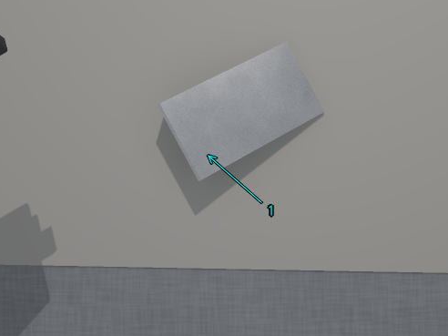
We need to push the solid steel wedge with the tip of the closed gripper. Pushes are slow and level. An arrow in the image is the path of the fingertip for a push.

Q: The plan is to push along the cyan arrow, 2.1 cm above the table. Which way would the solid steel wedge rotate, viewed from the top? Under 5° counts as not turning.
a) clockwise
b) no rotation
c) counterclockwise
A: a
